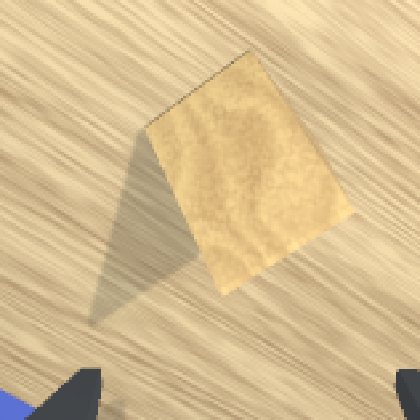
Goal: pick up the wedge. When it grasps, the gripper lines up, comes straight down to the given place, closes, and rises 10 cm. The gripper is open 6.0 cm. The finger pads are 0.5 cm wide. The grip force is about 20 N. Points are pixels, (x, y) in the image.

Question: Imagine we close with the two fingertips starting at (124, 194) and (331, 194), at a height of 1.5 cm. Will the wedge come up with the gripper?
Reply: No
